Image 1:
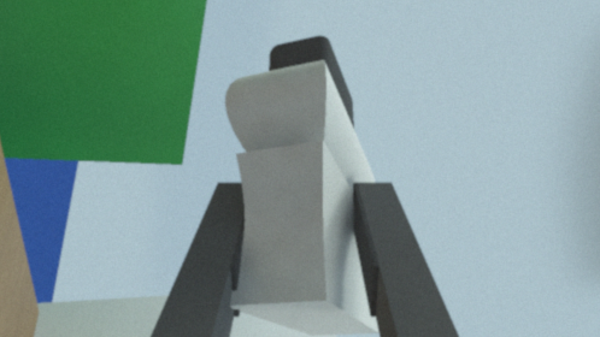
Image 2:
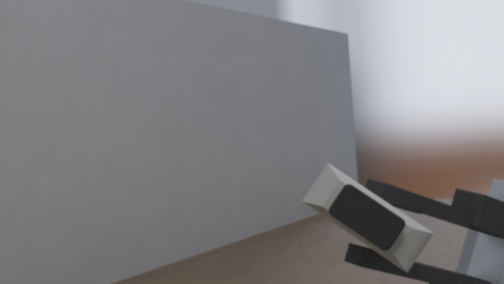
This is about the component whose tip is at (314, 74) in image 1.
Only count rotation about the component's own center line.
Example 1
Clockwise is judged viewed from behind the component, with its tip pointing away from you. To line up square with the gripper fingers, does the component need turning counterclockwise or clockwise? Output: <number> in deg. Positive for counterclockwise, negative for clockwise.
-18

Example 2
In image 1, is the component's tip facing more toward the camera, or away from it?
away

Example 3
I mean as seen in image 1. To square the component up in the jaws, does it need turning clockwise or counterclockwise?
clockwise

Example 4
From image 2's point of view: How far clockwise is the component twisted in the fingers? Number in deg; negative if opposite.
18
